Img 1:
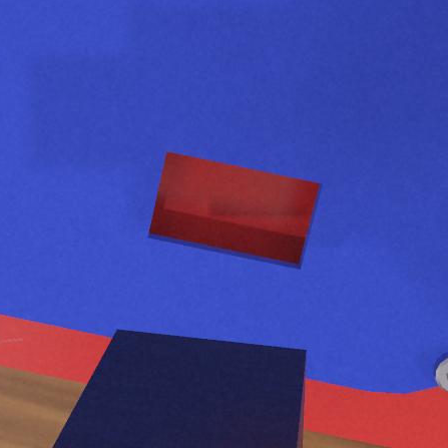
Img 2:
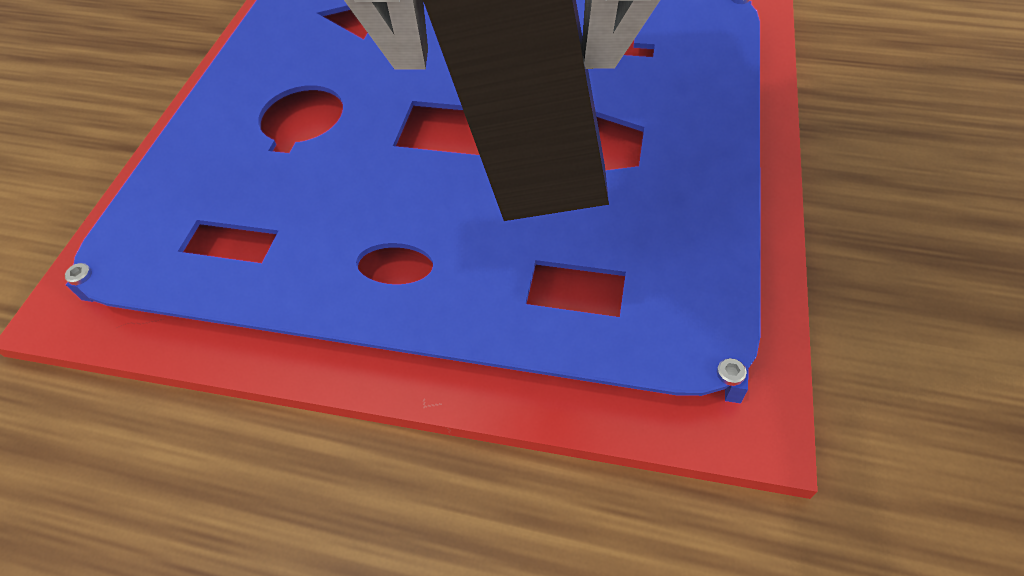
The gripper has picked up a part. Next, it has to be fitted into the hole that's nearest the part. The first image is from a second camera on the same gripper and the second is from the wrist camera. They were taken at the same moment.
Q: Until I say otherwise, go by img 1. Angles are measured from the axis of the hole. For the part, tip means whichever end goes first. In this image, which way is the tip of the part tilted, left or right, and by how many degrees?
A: Right, 10 degrees
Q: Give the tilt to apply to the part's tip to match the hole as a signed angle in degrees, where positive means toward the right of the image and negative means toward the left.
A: -10°
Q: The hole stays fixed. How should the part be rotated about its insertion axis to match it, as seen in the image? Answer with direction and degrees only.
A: clockwise 11 degrees
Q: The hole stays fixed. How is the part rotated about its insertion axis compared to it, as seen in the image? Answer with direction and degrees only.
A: counterclockwise 11 degrees
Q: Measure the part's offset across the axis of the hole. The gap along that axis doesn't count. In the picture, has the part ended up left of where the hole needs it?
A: Yes
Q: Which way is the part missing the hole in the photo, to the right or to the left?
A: It's missing it to the left.
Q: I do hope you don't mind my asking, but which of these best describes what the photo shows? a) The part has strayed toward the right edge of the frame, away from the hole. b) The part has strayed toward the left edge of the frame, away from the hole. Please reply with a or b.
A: b
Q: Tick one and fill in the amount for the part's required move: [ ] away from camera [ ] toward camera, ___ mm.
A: Toward camera, 3.5 mm
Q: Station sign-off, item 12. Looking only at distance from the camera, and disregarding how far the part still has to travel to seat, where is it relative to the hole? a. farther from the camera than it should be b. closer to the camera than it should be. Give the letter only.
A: a
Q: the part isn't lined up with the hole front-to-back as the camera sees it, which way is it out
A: back, away from the camera
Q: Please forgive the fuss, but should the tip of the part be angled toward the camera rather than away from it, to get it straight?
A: Yes
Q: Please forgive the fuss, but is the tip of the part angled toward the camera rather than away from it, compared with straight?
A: No
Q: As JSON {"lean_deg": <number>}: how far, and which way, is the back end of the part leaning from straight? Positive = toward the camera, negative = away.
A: {"lean_deg": 4}
